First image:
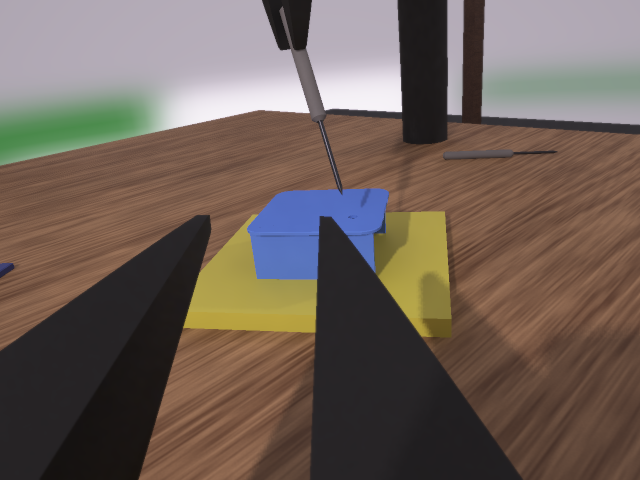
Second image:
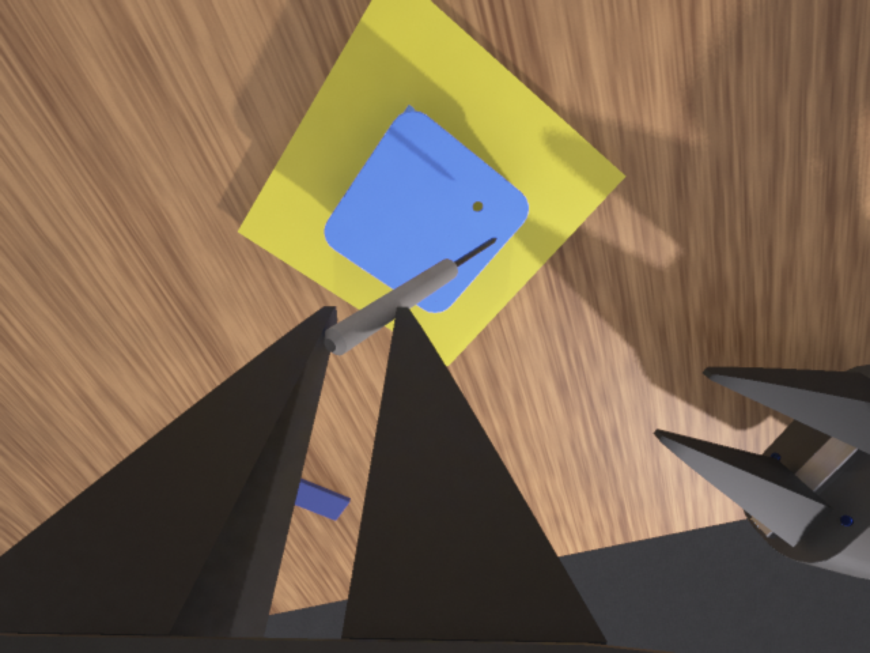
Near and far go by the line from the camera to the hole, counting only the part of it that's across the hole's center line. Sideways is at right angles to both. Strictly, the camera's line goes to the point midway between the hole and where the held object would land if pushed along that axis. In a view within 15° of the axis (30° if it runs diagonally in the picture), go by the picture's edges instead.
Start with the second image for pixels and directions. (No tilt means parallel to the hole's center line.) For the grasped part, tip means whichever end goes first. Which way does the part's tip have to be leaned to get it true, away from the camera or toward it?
Toward
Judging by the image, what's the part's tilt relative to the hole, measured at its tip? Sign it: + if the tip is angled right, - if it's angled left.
28°
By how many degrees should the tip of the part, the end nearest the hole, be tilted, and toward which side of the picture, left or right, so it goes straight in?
28° to the left
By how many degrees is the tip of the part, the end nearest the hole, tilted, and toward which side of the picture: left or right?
28° to the right
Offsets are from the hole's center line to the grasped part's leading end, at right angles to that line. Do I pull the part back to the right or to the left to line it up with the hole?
left
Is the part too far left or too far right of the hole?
right
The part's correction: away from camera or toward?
Toward the camera.
